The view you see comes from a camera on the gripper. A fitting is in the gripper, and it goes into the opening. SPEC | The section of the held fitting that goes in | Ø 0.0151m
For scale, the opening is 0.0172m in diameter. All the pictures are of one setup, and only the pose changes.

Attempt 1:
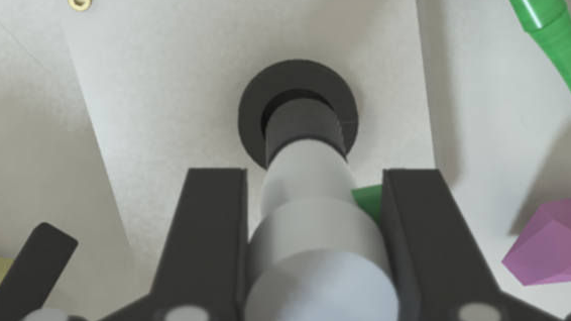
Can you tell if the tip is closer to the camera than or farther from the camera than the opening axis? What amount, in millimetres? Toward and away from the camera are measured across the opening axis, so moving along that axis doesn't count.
closer, 7 mm

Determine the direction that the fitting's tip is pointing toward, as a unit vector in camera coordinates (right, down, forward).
[-0.09, -0.47, 0.88]

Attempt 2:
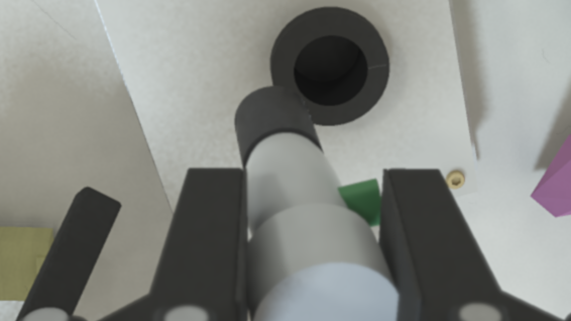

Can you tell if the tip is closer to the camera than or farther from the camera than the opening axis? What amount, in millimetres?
closer, 4 mm

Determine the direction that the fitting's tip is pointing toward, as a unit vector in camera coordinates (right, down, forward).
[-0.20, -0.53, 0.83]

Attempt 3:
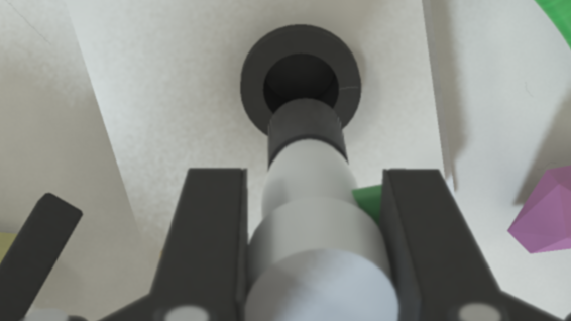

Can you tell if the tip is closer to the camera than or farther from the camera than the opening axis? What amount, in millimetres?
0 mm

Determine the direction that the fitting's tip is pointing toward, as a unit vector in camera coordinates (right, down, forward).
[-0.08, -0.47, 0.88]

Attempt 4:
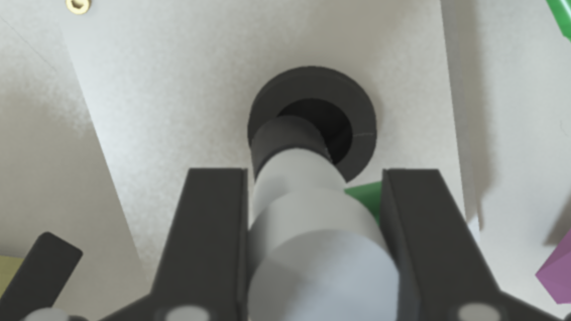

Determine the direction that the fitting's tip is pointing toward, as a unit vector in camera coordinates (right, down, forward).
[-0.15, -0.38, 0.91]

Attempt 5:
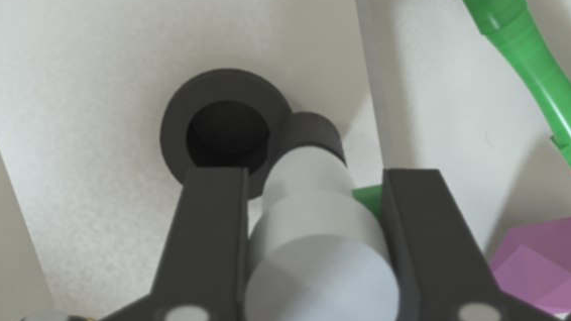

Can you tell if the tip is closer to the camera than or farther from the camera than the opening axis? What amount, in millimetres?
farther, 1 mm

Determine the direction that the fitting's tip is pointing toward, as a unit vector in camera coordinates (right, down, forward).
[-0.09, -0.40, 0.91]

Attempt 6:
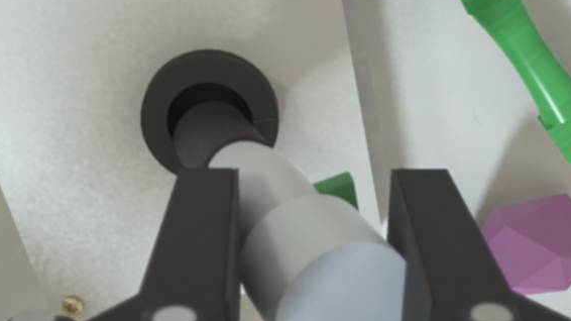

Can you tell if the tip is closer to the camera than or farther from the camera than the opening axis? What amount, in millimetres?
farther, 2 mm

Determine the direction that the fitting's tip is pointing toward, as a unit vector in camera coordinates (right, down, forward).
[-0.42, -0.44, 0.79]

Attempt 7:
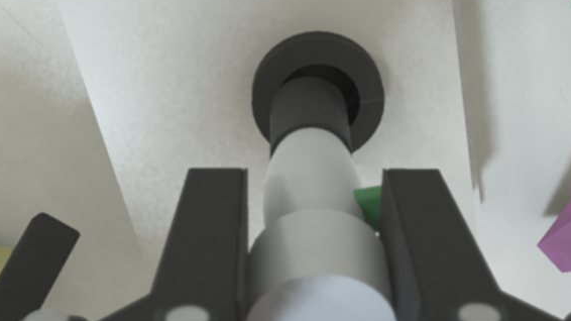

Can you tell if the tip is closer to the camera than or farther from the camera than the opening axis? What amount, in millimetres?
closer, 1 mm

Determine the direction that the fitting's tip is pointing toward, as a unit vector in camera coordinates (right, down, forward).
[-0.07, -0.57, 0.82]

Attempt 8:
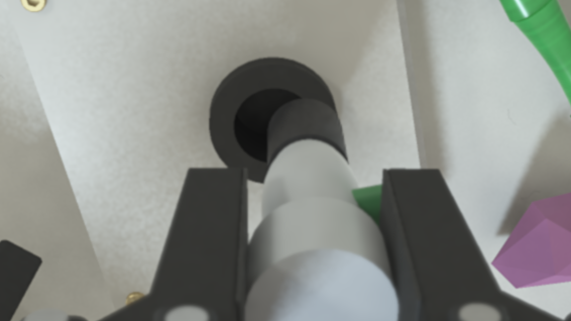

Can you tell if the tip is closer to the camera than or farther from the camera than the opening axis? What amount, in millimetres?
closer, 2 mm

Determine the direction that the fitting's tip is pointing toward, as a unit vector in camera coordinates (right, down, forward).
[-0.08, -0.47, 0.88]
